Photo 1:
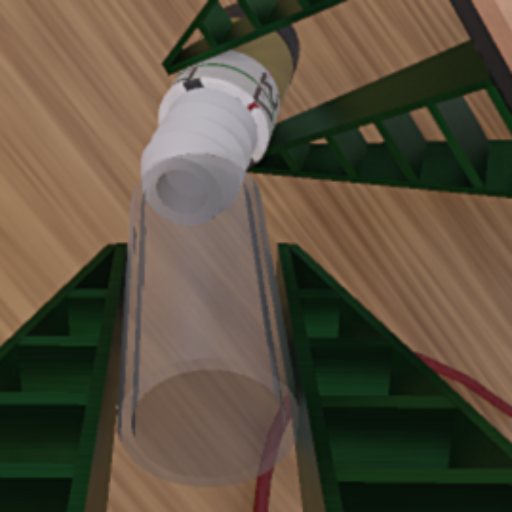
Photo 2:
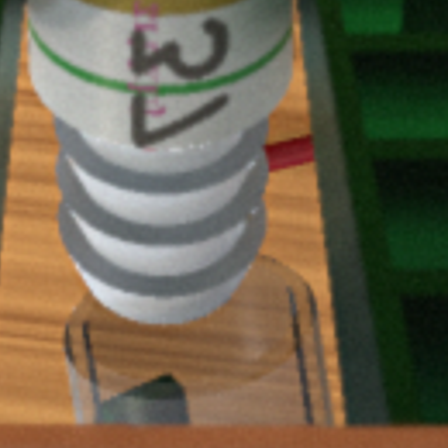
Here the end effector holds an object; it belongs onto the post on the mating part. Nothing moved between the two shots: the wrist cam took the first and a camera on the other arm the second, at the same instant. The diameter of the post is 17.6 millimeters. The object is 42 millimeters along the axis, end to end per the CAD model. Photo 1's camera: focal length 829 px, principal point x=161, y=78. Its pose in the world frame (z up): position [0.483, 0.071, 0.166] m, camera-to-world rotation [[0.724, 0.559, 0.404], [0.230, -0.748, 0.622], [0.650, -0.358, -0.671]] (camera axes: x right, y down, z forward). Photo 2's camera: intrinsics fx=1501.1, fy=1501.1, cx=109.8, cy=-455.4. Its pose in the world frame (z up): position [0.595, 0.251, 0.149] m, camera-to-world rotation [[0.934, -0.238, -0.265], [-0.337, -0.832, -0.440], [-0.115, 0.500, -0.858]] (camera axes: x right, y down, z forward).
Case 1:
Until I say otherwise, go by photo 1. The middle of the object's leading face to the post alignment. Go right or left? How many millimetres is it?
left, 3 mm
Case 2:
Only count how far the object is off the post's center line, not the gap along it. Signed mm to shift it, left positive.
3 mm
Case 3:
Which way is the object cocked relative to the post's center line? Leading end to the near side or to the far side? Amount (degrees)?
far side, 7.9°
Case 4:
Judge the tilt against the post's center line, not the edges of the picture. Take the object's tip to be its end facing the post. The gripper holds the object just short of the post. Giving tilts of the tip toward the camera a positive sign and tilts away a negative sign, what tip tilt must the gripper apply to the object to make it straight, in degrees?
+7.9°
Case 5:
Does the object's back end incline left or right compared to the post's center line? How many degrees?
right, 15.6°
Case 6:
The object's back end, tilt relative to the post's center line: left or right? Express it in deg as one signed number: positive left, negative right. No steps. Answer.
-15.6
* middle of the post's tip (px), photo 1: x=181, y=192
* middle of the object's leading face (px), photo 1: x=196, y=208
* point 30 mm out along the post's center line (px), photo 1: x=119, y=320
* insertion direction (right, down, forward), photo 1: [0.30, -0.47, 0.83]
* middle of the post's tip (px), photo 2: x=162, y=259
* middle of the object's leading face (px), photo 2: x=189, y=314
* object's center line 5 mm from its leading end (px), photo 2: x=197, y=372
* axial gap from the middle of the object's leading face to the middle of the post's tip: 3 mm
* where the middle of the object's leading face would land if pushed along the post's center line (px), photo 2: x=188, y=284
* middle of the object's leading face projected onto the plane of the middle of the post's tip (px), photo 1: x=201, y=196
